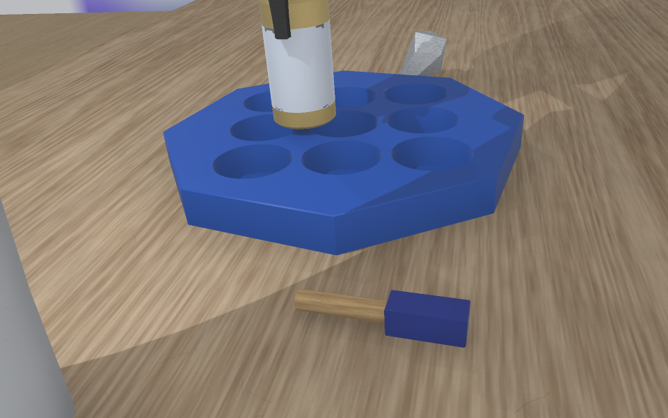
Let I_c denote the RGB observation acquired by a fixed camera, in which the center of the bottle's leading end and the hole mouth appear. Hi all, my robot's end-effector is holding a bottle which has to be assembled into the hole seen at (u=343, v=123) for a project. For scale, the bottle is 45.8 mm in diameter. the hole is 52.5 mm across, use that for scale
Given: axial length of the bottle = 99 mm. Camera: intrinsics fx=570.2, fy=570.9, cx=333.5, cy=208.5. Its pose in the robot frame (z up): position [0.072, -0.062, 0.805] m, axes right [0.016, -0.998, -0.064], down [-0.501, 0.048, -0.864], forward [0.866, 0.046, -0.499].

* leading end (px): x=305, y=118
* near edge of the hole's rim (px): x=345, y=137
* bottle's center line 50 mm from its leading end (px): x=298, y=49
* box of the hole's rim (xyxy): [307, 110, 378, 137]
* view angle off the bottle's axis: 69°
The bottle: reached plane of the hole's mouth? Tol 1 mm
no
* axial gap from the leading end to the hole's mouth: 0.0052 m
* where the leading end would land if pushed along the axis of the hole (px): x=305, y=124
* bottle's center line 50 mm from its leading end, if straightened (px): x=298, y=49
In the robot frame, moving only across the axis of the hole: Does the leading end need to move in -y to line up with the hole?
yes
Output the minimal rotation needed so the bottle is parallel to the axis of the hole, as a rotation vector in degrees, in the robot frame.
[0, 0, 0]
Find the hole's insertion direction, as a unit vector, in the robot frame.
[0.00, 0.00, -1.00]
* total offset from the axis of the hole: 0.0278 m
